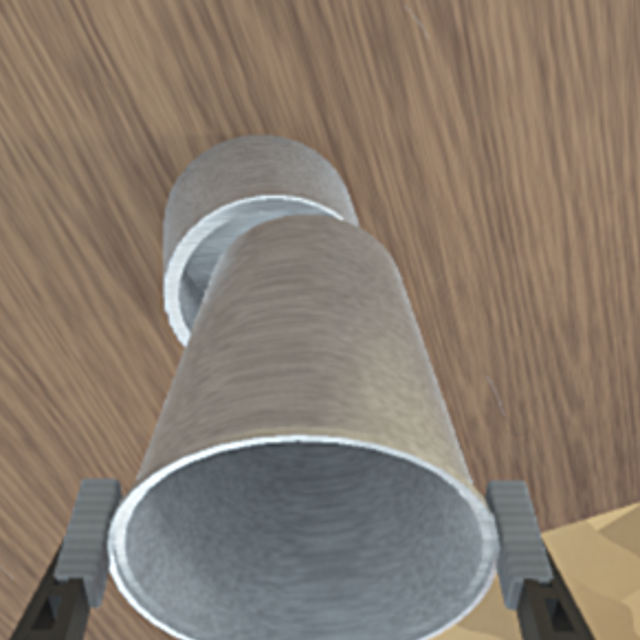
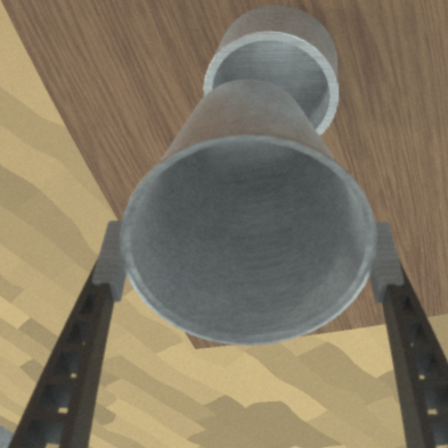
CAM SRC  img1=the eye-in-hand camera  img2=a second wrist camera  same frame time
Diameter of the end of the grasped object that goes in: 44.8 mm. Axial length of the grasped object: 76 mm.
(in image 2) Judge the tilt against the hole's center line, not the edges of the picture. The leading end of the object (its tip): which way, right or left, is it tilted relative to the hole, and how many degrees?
Left, 6°
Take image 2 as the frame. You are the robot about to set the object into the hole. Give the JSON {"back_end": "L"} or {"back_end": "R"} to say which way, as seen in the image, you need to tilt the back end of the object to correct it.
{"back_end": "L"}
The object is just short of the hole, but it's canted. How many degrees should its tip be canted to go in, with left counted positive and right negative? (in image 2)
-6°
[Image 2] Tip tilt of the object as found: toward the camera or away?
As found, the tip is tilted 7° away from the camera.
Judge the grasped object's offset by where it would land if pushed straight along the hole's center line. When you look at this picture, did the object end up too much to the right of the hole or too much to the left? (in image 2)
left
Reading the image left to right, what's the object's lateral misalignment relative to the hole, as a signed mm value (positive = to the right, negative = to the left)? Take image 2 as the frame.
-5.0 mm
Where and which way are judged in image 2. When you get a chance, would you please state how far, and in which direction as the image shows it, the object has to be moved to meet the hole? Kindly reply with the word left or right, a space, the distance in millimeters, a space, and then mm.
right 5.0 mm
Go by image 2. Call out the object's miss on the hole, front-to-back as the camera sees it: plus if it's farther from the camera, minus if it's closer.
+10.2 mm
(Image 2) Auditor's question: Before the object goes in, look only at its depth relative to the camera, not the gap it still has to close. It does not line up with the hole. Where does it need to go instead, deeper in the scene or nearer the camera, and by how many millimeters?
Nearer the camera, 10.2 mm
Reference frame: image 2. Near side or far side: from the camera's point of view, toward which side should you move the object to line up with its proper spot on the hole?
Near side
